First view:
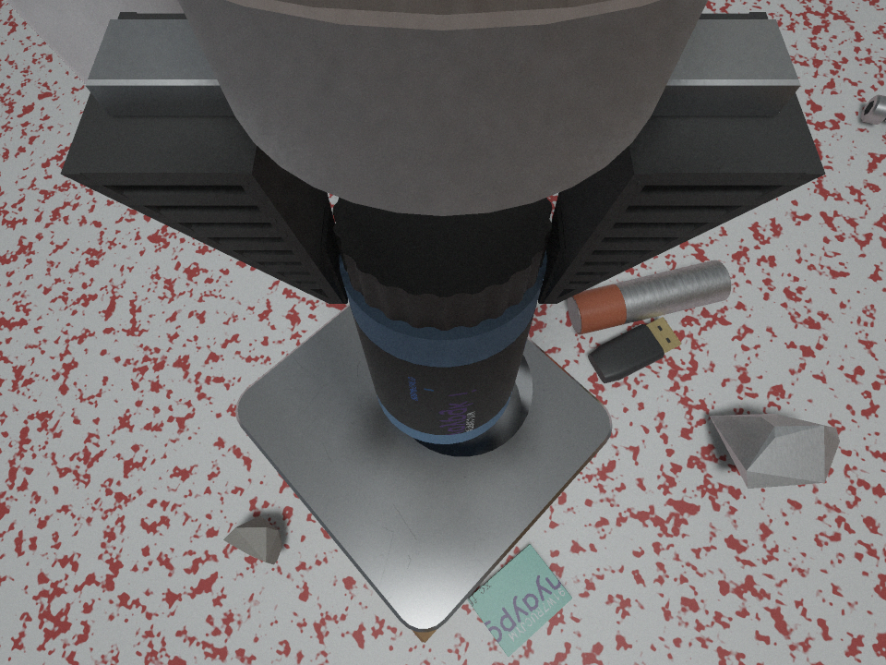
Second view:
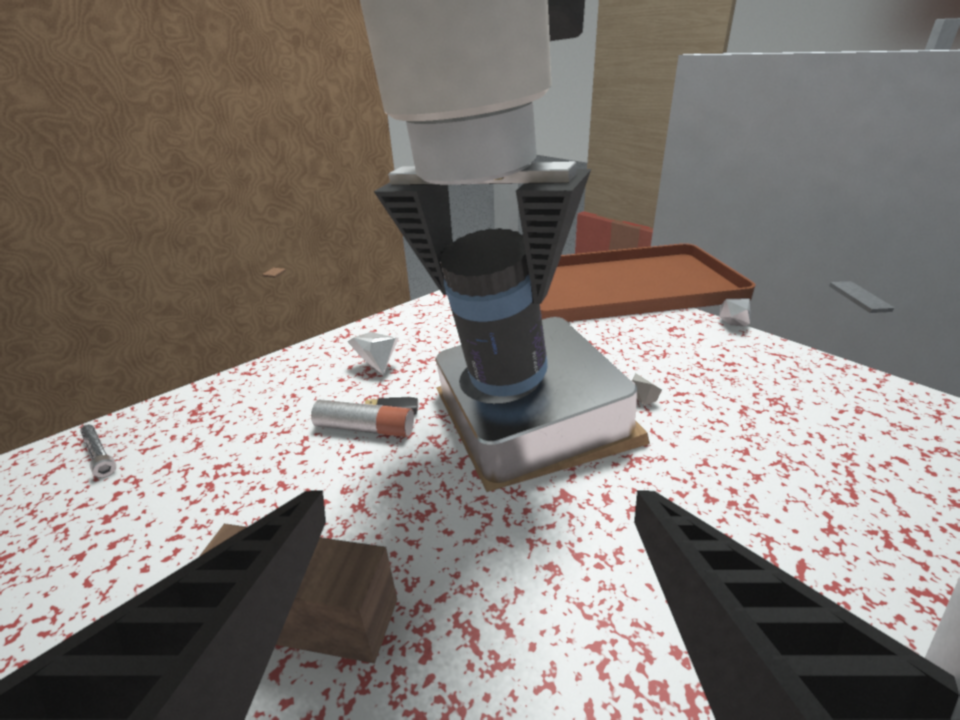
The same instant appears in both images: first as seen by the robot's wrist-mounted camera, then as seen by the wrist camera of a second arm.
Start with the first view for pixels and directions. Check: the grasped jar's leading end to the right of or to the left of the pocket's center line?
Left

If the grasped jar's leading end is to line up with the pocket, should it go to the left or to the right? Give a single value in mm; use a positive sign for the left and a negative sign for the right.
-6.4

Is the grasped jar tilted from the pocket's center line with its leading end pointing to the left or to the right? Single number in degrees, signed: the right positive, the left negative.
1

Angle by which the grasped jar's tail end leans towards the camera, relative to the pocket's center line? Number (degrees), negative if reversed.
-8

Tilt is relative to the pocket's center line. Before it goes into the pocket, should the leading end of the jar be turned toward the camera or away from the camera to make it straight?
away
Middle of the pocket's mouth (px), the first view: [461, 384]
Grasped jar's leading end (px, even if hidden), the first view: [443, 379]
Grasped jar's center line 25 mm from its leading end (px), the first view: [443, 345]
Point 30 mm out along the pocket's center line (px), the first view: [464, 356]
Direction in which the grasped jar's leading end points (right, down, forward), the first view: [0.01, 0.51, 0.86]
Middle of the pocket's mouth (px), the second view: [500, 376]
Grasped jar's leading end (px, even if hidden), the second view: [508, 369]
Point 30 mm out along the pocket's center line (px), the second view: [494, 336]
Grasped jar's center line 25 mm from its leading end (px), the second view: [502, 339]
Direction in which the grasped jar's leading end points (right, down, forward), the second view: [0.19, 0.73, 0.66]
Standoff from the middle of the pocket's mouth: 6.2 mm
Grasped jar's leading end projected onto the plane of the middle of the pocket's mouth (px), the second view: [509, 377]
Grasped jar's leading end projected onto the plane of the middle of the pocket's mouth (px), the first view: [443, 384]

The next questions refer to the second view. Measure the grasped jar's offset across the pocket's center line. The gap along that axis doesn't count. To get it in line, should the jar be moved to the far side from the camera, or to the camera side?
To the far side from the camera, 2.7 mm.
